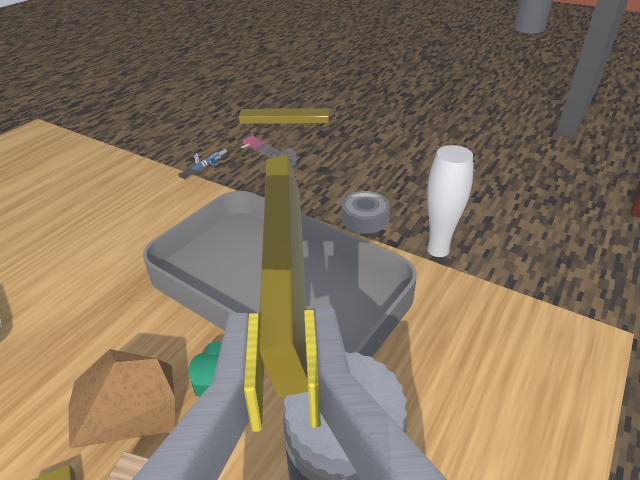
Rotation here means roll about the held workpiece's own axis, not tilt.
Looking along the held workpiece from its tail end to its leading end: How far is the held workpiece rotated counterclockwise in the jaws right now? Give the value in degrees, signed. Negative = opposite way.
+12
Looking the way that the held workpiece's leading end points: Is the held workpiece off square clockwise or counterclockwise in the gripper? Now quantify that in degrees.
Counterclockwise, 12 deg
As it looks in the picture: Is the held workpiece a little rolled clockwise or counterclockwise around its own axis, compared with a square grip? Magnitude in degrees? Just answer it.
Counterclockwise, 12 deg
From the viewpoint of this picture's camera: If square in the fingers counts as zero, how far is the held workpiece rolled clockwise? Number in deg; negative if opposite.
-12
